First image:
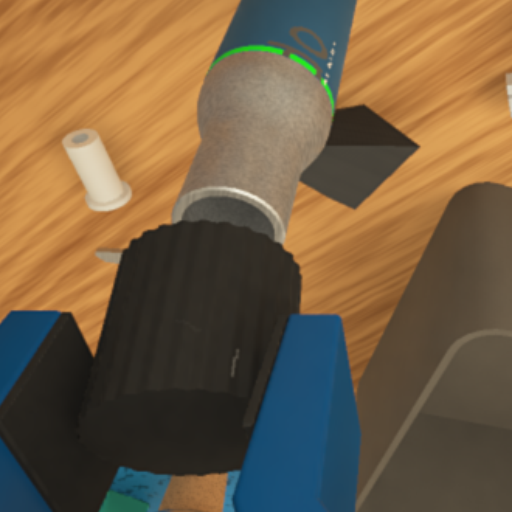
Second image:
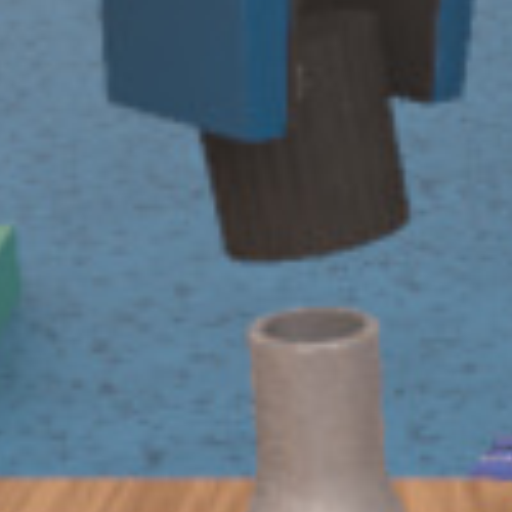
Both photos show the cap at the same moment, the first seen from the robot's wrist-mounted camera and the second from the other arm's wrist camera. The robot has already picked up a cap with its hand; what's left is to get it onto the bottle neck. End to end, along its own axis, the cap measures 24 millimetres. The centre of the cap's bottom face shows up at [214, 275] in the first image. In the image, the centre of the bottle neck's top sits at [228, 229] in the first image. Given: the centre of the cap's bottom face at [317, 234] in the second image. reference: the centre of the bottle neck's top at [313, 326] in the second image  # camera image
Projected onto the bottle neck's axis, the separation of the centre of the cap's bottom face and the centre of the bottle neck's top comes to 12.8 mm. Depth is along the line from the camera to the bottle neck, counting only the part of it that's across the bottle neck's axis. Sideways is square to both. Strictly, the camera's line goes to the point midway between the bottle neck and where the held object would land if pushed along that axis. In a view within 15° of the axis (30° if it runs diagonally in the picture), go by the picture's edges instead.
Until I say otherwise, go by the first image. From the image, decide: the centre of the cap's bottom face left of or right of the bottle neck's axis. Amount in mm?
0.0 mm

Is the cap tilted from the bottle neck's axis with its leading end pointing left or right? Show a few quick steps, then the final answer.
Leading end at [214, 275]
20 mm back along its center line: [194, 403]
If it were straight, that would be at [175, 395]
The difference has a component of 20.6 px right
At about 8.81 px/mm, that's 20.6 / 8.81 = 2.3 mm
Its tail end leans asin(2.3 / 20) = 7° that way, so its leading end points left
Answer: Left

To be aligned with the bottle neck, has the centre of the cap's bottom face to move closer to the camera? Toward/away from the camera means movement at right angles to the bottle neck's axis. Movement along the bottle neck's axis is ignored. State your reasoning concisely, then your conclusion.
The first image: leading end at [214, 275], bottle neck at [228, 229]
The second image: leading end at [317, 234], bottle neck at [313, 326]
Let g be the gap along the axis, d the offset away from the first image's camera, and s the offset to the right in the first image
s ≈ 0.0 mm
In the first image it looks 6.7 mm out along the axis: 0.71 g + 0.7 d = 6.7
In the second image it looks 11.2 mm out along the axis: 0.95 g + 0.28 d - 0.11 s = 11.2
Solving: g = 12.8 mm, d = -3.4 mm
Answer: No

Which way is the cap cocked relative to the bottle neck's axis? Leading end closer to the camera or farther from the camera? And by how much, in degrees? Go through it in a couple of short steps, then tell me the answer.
Leading end at [214, 275]
20 mm back along its center line: [194, 403]
If it were straight, that would be at [175, 395]
The difference has a component of 6.6 px farther from the camera
At about 4.58 px/mm, that's 6.6 / 4.58 = 1.4 mm
Its tail end leans asin(1.4 / 20) = 4° that way, so its leading end points closer to the camera
Answer: Closer, 4°

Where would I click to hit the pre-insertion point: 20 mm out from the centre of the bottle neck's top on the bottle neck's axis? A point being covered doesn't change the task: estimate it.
[196, 329]

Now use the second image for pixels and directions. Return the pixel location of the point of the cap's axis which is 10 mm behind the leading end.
[302, 153]

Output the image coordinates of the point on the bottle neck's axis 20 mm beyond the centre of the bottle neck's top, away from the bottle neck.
[304, 169]

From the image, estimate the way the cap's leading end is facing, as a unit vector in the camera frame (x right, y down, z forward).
[0.18, 0.87, 0.46]

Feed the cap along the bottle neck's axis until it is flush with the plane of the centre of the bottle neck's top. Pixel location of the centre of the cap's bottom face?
[323, 333]

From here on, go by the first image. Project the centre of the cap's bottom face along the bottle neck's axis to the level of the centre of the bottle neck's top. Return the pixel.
[233, 215]

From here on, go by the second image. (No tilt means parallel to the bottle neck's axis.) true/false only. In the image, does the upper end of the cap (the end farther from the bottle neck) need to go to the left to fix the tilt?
false
